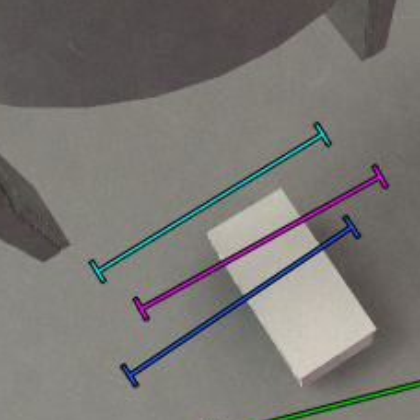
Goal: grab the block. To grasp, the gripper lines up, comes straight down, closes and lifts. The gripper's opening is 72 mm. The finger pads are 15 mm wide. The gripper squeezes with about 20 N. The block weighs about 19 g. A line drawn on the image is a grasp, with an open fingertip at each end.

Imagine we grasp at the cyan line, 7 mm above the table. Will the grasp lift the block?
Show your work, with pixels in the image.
Open fingertips: [97, 271] and [322, 134]
Way in: clear.
Between the pads: nothing. They close 4 mm to the side of it.
Answer: No
